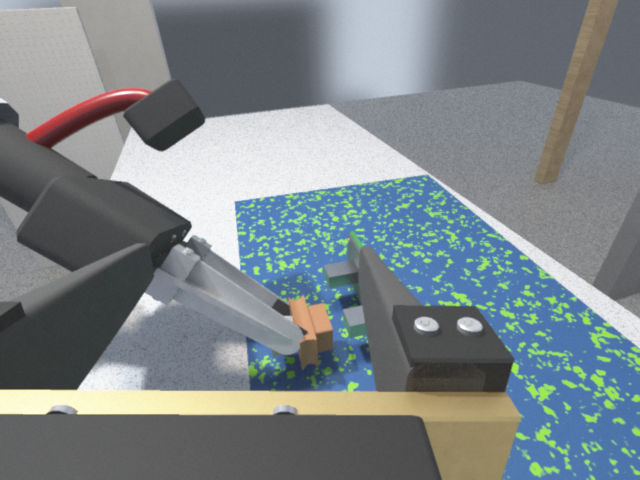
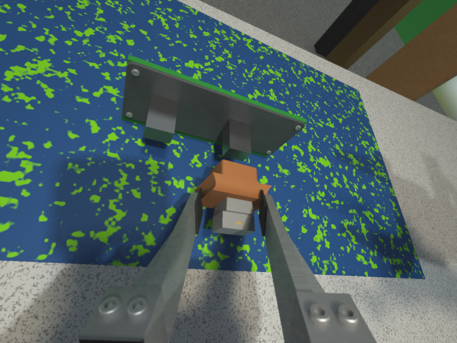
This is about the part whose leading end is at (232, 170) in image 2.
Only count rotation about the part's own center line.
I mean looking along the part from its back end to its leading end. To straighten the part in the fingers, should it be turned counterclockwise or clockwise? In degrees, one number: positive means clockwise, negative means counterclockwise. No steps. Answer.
-28
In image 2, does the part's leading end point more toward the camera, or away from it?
Away
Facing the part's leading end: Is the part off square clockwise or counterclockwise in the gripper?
Counterclockwise
